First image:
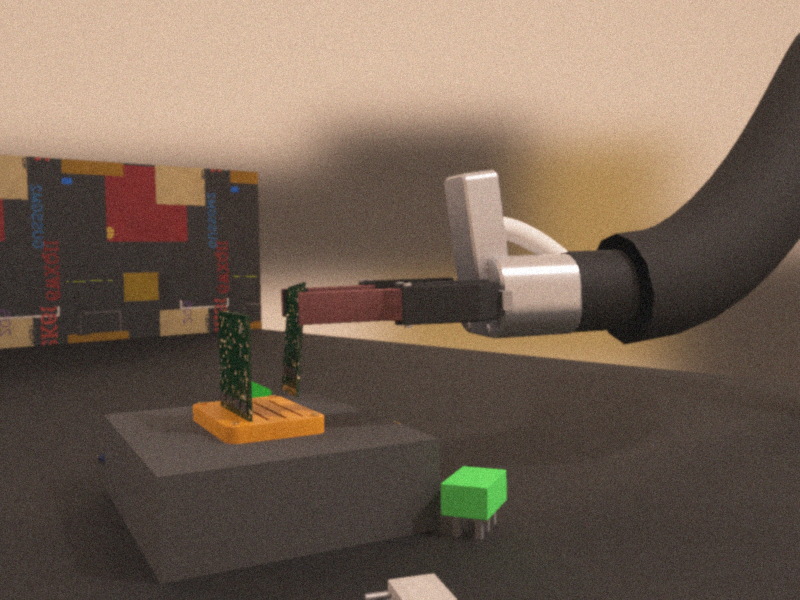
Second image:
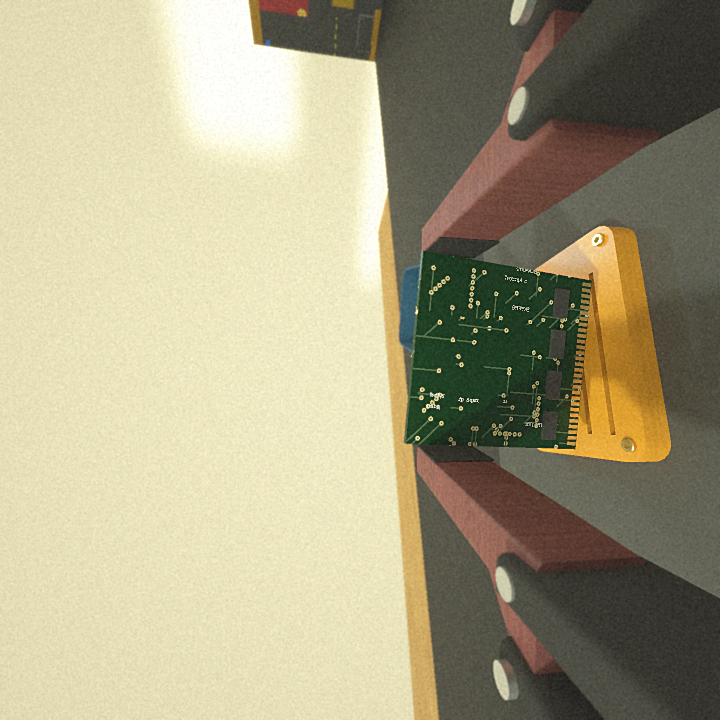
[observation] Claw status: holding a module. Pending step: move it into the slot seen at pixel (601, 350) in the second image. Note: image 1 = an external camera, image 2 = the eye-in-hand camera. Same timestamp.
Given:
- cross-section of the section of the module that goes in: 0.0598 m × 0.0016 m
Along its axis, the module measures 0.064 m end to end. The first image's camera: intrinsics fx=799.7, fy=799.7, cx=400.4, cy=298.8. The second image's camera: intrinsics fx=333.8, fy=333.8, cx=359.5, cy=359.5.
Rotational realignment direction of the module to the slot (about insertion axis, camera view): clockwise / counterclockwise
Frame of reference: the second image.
counterclockwise
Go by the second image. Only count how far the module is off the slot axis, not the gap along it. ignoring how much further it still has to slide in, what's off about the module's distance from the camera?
it's too close
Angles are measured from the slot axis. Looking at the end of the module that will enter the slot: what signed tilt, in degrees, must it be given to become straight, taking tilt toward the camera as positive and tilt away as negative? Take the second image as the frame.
6°
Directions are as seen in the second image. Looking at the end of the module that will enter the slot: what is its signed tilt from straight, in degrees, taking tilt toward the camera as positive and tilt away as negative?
-6°
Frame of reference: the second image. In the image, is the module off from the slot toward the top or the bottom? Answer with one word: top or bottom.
bottom
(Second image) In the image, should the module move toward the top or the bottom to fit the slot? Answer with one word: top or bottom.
top
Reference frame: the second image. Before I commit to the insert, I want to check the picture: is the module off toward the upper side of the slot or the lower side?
It's off toward the lower side in the picture.
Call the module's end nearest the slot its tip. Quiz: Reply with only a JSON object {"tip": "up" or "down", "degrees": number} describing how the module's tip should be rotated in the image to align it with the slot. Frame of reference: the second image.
{"tip": "up", "degrees": 4}
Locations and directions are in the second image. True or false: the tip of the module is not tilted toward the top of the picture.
True
